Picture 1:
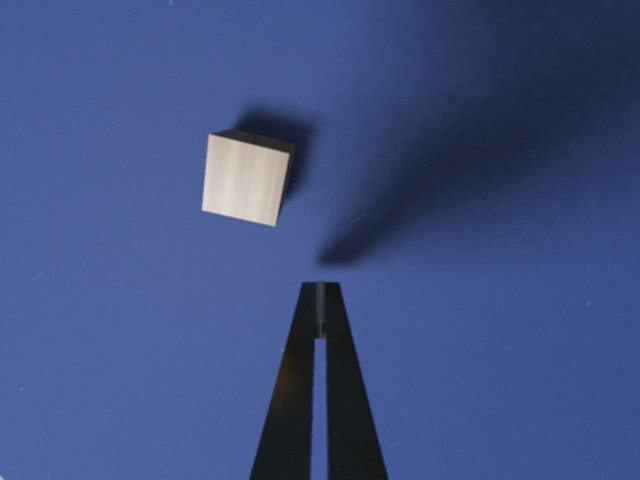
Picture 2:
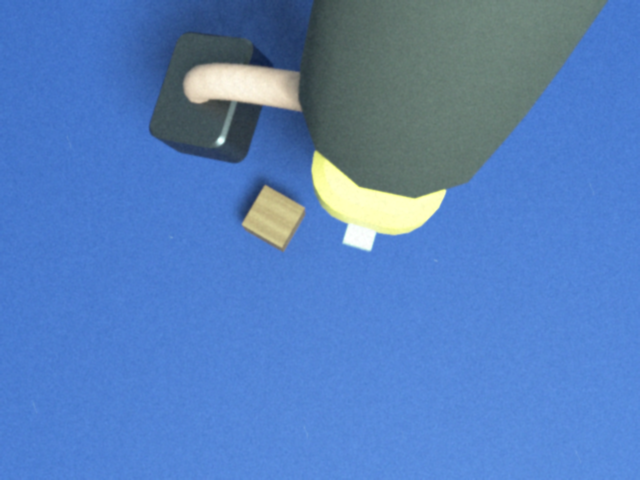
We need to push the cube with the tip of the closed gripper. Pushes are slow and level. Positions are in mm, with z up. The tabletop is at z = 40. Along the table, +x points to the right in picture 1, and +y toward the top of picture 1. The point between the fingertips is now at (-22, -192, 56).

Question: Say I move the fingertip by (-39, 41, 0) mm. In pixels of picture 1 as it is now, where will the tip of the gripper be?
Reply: (218, 195)

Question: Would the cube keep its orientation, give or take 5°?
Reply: No
